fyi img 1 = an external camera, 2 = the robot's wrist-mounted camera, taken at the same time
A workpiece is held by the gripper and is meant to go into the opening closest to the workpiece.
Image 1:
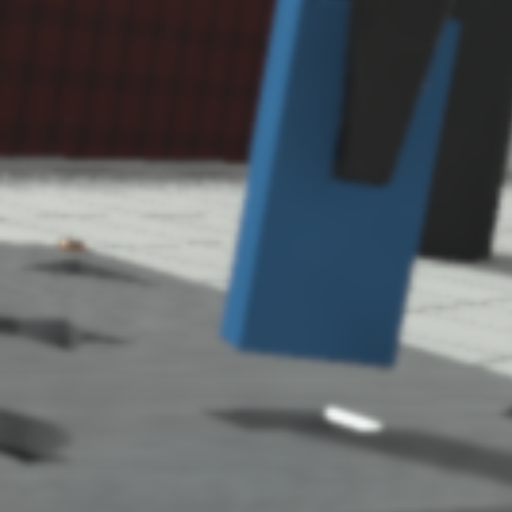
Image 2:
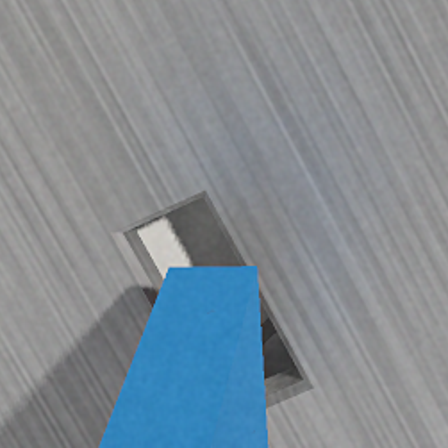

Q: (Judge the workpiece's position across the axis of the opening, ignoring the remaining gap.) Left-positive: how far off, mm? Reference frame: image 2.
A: -1.9 mm

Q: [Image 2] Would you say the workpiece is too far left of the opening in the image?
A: No

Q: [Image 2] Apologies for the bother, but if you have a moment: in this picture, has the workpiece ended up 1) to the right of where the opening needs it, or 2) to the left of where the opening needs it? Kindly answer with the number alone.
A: 1

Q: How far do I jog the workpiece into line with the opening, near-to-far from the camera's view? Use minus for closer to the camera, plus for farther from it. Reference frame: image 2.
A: -0.7 mm

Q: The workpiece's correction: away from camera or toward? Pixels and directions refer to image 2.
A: Toward the camera.

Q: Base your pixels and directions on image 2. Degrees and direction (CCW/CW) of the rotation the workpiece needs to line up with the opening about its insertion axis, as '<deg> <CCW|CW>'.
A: 24 CCW
